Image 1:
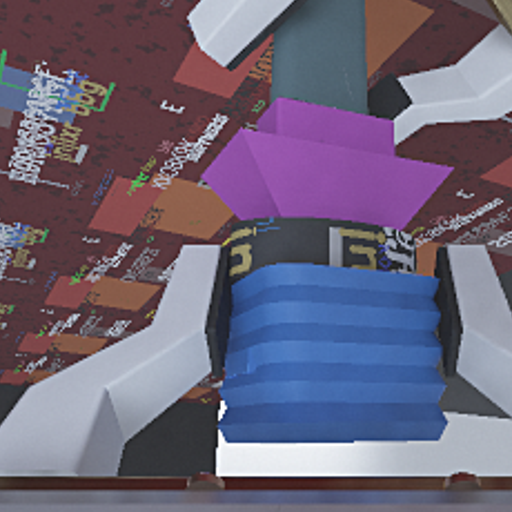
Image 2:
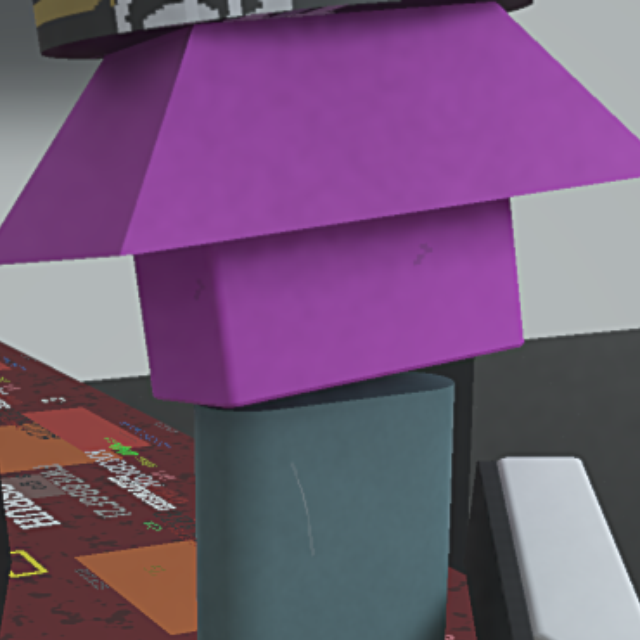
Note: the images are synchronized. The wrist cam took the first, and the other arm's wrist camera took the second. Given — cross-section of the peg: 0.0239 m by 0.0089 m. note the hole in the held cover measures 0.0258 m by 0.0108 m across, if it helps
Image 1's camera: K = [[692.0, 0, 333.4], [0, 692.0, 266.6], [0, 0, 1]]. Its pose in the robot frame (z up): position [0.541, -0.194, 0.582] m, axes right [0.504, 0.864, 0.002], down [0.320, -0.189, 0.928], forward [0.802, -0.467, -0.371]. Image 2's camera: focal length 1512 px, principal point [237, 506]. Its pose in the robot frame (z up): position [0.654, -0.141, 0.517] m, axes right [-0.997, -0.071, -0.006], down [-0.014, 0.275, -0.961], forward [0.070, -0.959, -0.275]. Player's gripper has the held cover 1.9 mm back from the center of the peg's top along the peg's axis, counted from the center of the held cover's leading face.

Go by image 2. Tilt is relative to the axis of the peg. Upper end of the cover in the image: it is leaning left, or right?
left
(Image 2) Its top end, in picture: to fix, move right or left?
right
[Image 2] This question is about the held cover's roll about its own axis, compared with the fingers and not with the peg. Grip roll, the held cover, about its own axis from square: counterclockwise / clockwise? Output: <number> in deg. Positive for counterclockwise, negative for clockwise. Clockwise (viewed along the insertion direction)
-26
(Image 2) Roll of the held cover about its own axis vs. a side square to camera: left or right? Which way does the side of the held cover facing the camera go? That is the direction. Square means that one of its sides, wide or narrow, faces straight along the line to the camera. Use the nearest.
right
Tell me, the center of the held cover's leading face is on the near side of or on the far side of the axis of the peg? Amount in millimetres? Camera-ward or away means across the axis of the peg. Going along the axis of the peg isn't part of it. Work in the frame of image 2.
near side, 2.2 mm
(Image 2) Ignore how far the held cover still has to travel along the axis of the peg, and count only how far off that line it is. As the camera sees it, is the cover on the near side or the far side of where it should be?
the near side
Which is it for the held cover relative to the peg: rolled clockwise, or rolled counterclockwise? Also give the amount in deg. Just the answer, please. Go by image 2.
counterclockwise, 1°
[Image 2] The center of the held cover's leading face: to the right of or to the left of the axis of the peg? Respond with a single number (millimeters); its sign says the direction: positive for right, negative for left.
1.1
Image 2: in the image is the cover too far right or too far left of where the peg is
too far right
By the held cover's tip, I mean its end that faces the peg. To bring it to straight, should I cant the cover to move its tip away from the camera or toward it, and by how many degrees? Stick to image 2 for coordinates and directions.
Tip away from the camera, 4°
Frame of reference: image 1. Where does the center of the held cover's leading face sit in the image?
[325, 120]
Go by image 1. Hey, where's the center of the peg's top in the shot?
[320, 118]
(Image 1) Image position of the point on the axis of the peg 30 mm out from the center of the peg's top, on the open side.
[319, 238]
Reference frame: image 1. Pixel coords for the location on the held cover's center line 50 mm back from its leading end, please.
[328, 342]
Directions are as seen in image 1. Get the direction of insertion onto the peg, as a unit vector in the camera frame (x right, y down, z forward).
[0.00, -0.93, 0.37]
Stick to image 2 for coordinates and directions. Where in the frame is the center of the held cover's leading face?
[340, 372]
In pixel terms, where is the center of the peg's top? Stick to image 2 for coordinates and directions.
[327, 390]
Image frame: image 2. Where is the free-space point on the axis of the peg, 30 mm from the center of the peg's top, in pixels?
[331, 11]
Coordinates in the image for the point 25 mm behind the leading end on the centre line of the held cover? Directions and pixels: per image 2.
[302, 56]
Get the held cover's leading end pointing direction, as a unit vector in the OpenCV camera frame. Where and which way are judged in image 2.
[0.13, 0.97, 0.20]
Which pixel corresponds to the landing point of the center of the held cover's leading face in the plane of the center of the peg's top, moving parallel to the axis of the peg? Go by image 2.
[340, 395]
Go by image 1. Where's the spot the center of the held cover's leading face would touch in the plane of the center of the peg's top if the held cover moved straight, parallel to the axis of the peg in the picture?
[325, 113]
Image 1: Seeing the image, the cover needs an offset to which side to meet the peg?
The left
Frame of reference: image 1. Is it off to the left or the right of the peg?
right
